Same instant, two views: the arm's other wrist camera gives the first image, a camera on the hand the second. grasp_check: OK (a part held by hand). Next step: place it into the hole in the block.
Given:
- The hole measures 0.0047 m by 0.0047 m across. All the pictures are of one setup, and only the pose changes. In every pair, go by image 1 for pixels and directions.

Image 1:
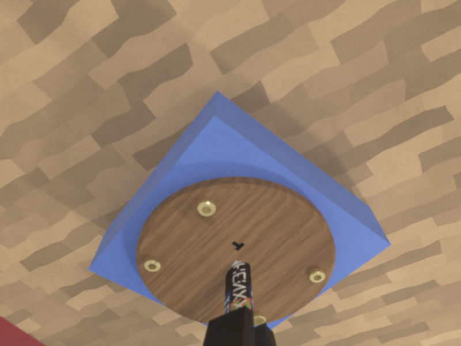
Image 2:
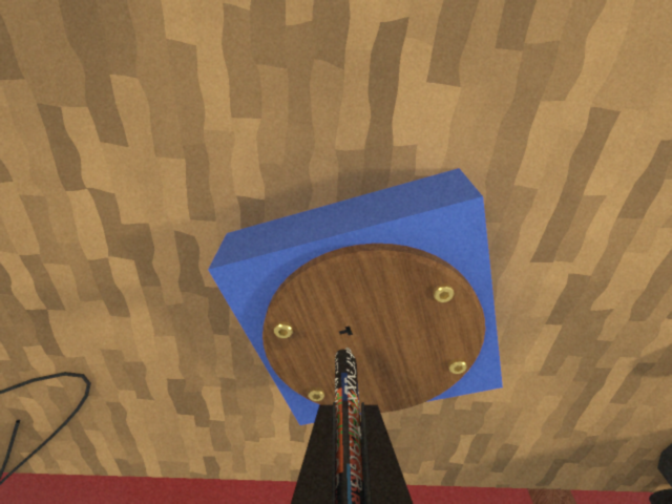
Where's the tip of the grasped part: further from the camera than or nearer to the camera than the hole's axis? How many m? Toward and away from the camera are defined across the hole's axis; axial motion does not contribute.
0.000 m
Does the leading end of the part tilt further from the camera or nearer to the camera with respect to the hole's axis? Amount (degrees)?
0 degrees

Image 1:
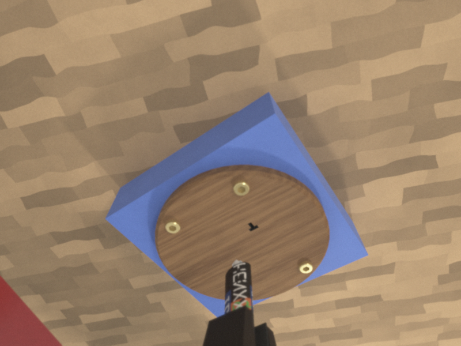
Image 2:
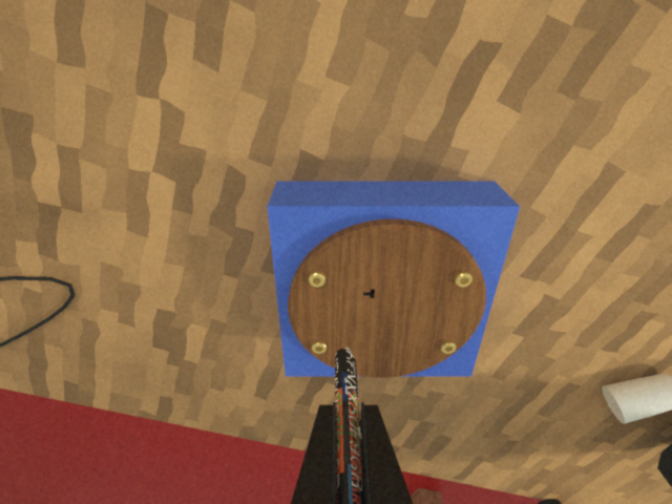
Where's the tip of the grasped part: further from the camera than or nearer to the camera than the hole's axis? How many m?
Nearer, 0.008 m
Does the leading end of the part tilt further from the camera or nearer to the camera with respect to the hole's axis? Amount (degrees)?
Nearer, 1 degree
